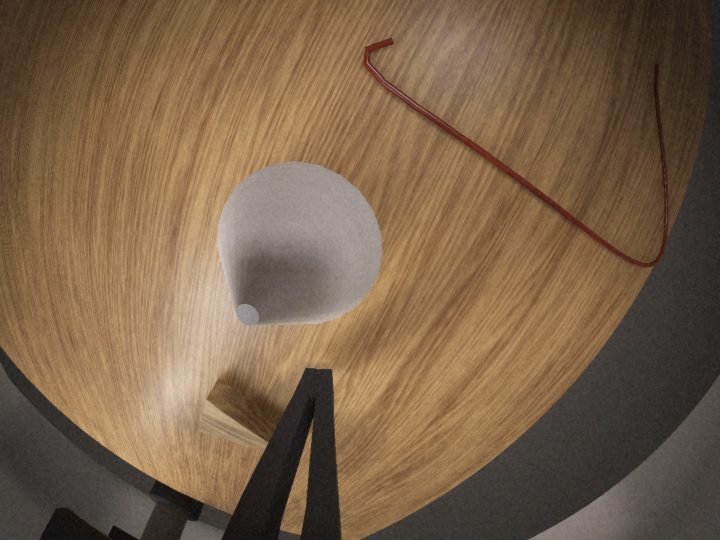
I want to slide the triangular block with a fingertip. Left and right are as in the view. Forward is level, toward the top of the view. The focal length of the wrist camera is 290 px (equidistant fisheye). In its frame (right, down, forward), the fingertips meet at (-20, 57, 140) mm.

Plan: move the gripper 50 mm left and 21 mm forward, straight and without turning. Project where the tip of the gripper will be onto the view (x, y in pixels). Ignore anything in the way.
(221, 341)

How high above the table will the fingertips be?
12 mm

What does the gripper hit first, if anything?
Nothing
